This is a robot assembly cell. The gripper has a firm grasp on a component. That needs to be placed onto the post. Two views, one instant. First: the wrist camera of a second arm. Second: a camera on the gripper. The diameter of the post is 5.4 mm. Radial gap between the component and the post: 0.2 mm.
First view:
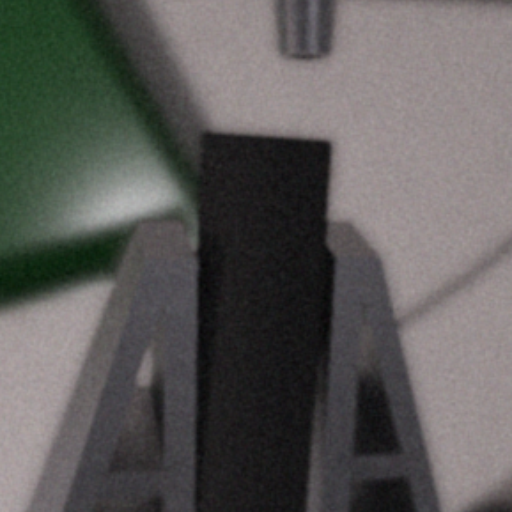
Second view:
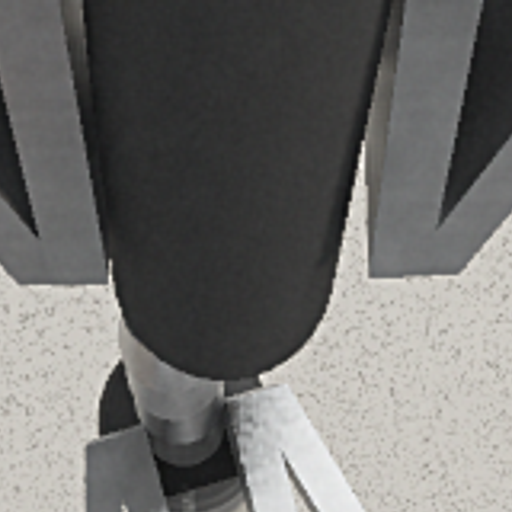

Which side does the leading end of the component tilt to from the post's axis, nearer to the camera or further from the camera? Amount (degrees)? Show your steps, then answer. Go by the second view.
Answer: If it were straight, the component would be seen about 17° from end-on
It's seen about 23° from end-on
Its back end leans 23 - 17 = 6° further from the camera, so its leading end points nearer to the camera
So: nearer, 6 degrees

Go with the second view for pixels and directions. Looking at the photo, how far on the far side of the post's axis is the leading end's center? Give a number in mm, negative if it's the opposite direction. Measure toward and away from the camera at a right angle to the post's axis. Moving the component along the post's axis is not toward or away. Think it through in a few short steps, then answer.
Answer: The second view: leading end at (223, 267), post at (163, 305)
The first view: leading end at (267, 134), post at (305, 57)
Let g be the gap along the axis, d the offset away from the second view's camera, and s the offset to the right in the second view
s ≈ 3.0 mm
In the second view it looks 1.0 mm out along the axis: 0.27 g + 0.96 d - 0.06 s = 1.0
In the first view it looks 5.7 mm out along the axis: 0.99 g + 0.17 d - 0.03 s = 5.7
Solving: g = 5.9 mm, d = -0.4 mm
So: -0.4

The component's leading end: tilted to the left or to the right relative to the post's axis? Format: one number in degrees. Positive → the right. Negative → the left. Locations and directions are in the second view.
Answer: -3
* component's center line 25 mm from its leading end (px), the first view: (249, 443)
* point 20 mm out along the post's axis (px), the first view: (305, 315)
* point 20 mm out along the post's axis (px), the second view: (135, 142)
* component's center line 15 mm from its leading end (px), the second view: (231, 87)
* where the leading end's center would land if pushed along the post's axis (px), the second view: (225, 307)
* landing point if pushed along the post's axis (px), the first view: (267, 54)

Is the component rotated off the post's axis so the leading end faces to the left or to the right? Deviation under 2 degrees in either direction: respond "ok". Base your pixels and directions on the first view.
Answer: right

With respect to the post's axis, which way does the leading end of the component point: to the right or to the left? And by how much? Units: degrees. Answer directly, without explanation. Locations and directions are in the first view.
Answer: right, 4 degrees
